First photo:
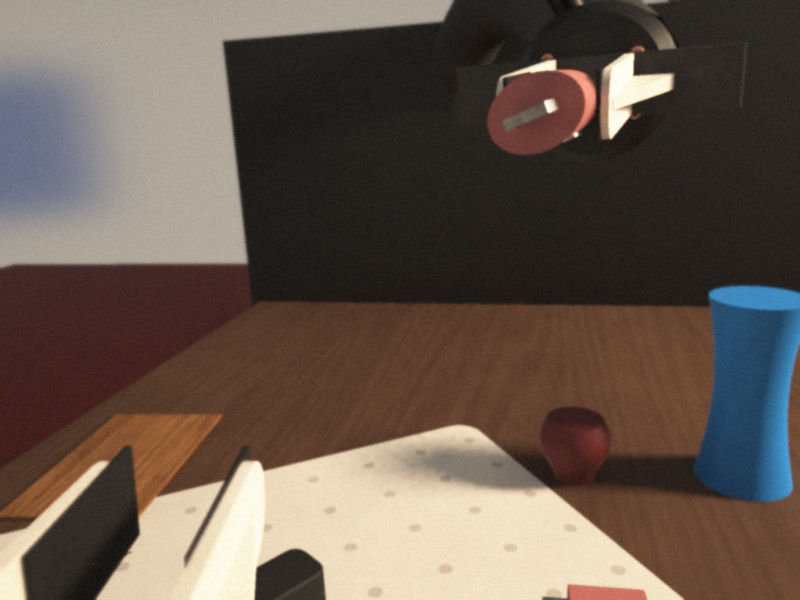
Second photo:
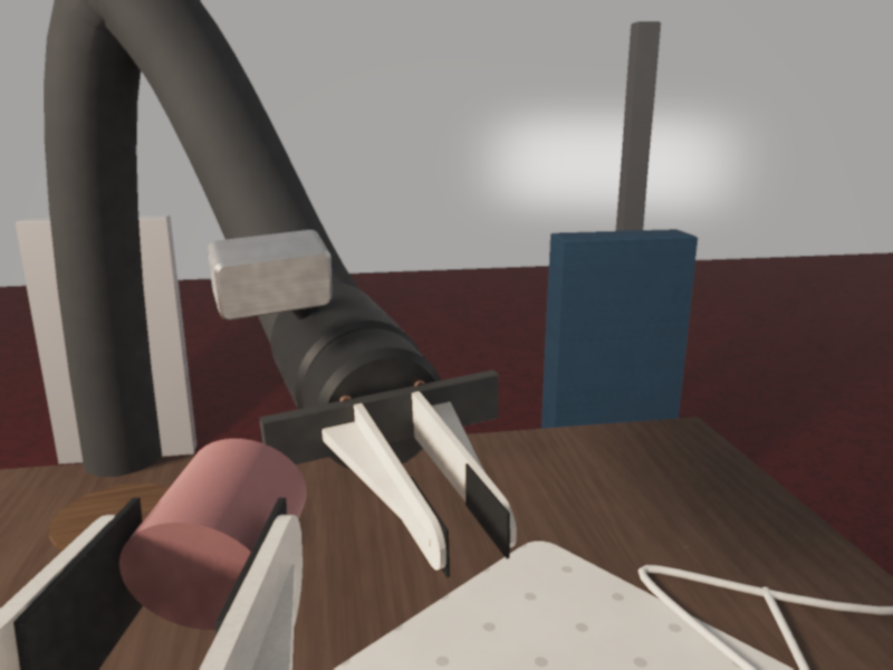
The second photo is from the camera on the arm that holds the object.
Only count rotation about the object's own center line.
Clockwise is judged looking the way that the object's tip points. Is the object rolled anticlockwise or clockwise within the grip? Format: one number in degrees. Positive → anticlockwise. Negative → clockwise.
-21.0

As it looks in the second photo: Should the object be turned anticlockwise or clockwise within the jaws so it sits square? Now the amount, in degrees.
anticlockwise, 21.0°

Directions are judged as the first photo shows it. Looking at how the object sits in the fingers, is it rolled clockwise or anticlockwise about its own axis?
anticlockwise
